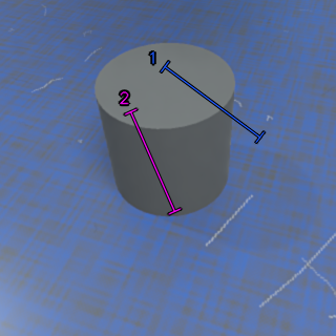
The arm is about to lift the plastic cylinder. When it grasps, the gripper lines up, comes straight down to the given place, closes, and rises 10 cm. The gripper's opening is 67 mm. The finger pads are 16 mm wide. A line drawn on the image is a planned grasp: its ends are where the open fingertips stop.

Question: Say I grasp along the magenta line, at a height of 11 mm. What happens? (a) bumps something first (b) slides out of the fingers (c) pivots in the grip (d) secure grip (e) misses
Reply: d
